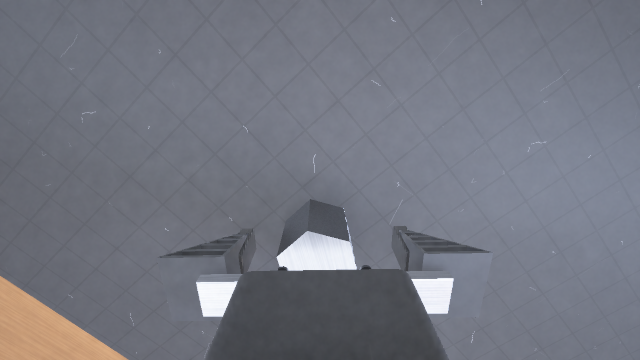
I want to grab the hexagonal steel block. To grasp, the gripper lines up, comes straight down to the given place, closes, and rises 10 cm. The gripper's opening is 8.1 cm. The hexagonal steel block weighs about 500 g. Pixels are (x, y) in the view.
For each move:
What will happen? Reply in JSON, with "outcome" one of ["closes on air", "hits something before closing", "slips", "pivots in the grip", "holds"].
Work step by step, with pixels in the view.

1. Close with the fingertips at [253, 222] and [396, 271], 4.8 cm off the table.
Way in: clear.
Between the pads: nothing. They close 0.5 cm short of it.
Answer: {"outcome": "closes on air"}
